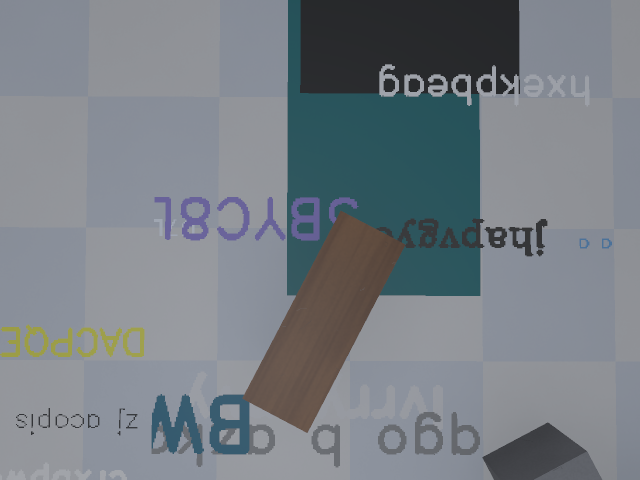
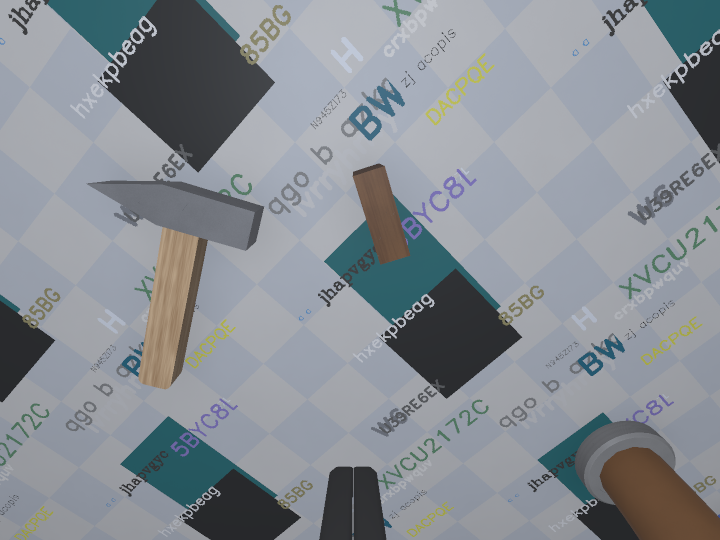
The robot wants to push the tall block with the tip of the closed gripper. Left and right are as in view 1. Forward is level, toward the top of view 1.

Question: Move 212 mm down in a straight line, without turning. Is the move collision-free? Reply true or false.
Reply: true
